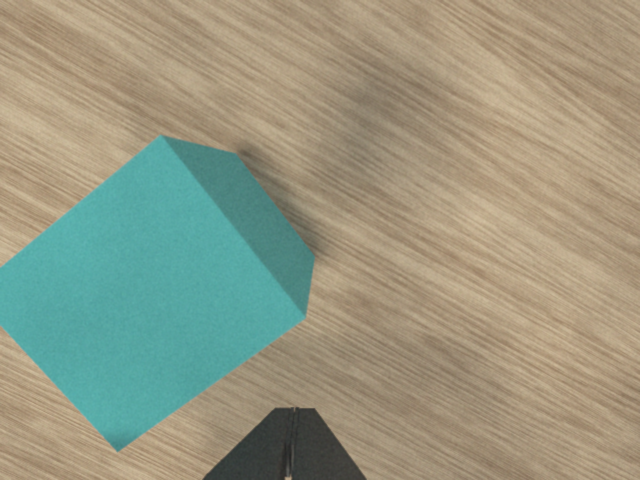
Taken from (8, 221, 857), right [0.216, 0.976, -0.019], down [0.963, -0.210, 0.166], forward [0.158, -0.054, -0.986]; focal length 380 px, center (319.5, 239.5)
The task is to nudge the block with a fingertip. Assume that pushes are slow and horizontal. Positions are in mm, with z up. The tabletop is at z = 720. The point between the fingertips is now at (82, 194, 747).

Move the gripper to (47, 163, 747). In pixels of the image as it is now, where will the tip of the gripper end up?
(172, 339)

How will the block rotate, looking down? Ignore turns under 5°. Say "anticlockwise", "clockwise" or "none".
clockwise

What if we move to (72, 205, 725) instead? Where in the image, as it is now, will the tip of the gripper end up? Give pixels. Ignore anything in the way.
(321, 355)
